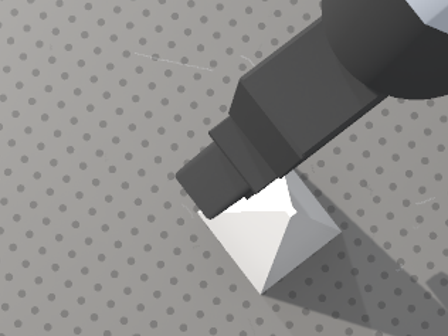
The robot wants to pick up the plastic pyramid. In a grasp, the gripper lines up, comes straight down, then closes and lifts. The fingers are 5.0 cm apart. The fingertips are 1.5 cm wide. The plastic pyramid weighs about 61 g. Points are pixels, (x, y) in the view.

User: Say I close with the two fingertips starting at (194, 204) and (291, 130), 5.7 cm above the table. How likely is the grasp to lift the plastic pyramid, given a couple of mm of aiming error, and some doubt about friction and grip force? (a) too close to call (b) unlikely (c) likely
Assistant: b
